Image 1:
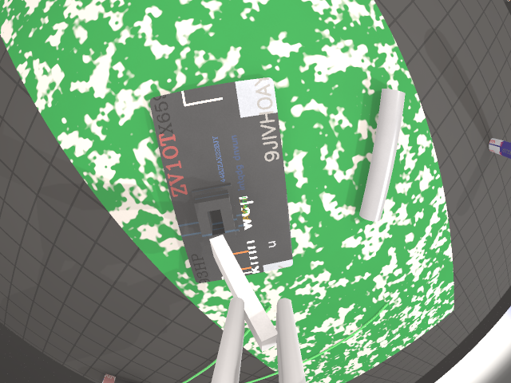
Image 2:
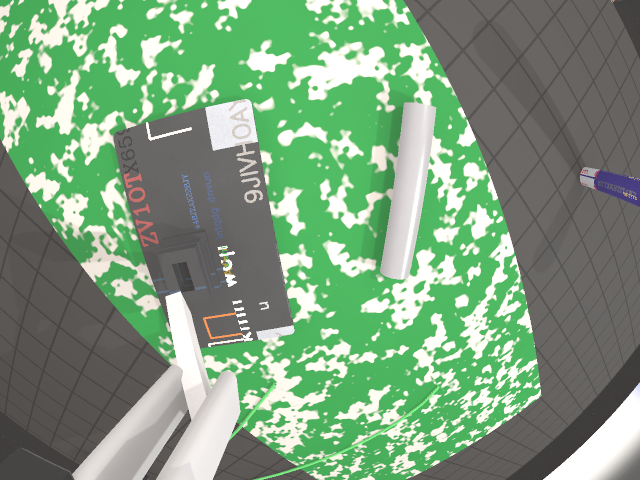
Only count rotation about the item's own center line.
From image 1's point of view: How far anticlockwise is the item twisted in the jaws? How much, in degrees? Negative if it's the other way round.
+2

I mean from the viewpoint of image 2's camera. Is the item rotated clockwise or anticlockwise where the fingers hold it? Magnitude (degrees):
Anticlockwise, 2°
